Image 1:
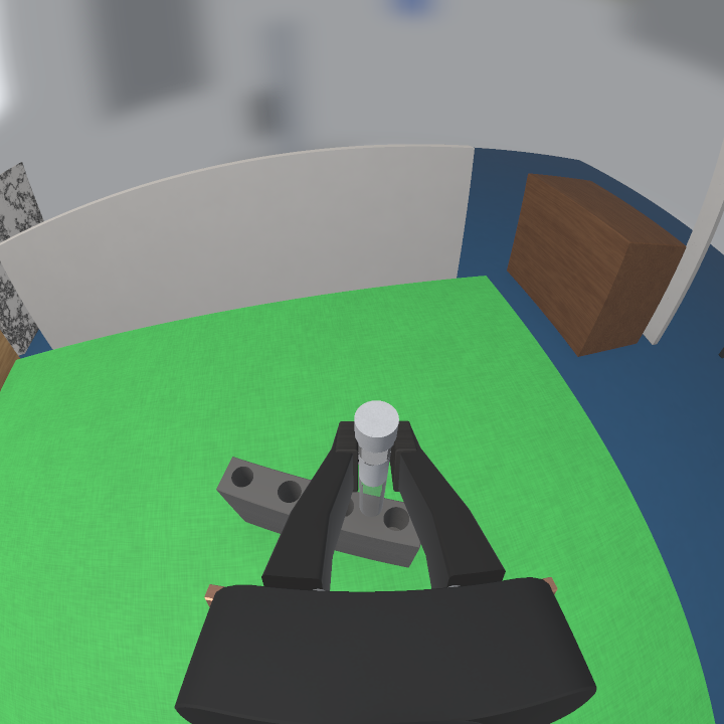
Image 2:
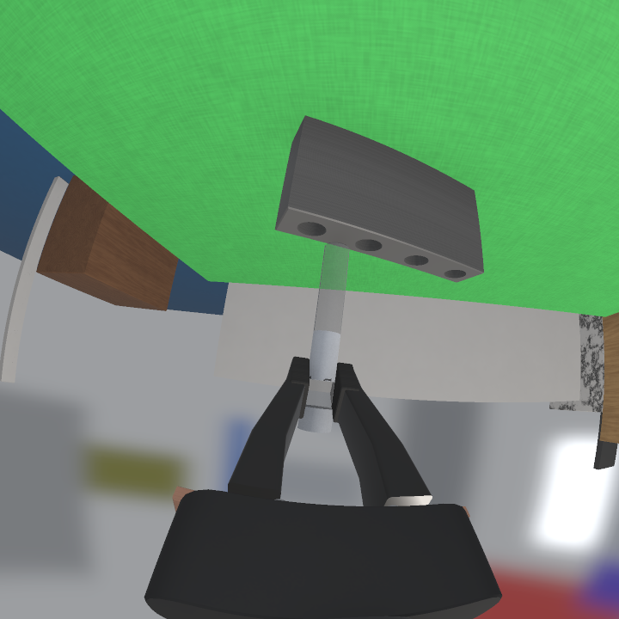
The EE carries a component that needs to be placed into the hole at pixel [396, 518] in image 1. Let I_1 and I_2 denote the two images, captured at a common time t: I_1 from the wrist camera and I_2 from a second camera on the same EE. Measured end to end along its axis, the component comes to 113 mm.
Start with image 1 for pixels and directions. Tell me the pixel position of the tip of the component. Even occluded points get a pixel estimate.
[371, 506]
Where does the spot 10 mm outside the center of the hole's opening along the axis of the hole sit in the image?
[397, 514]
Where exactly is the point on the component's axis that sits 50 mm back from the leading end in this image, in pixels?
[372, 478]
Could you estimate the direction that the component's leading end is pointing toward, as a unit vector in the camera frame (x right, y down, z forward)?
[0.00, 0.68, 0.74]
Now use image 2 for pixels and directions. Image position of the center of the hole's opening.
[311, 229]
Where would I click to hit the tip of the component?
[337, 247]
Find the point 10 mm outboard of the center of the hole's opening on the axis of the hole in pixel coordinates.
[309, 243]
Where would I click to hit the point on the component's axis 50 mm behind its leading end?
[328, 323]
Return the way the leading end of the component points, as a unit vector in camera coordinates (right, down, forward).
[0.13, -0.96, 0.24]
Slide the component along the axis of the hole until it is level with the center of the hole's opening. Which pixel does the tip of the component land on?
[337, 238]
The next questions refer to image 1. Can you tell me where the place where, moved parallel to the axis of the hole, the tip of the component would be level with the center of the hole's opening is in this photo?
[371, 509]
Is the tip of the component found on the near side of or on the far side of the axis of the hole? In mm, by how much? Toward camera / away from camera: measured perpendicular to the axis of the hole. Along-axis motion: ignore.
far side, 5.2 mm
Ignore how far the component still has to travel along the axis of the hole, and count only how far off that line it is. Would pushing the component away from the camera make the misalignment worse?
Yes
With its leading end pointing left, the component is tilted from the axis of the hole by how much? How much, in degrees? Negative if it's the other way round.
1
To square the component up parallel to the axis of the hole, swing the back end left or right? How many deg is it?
left, 1°
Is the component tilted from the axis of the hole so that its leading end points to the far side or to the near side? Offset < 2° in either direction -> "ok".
ok
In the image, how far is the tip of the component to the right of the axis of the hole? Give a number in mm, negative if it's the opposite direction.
-18.6
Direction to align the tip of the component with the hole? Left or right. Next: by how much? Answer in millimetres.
right, 18.6 mm
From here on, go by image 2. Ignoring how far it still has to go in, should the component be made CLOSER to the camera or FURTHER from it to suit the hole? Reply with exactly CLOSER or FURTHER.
CLOSER
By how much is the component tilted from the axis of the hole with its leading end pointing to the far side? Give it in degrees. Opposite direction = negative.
1
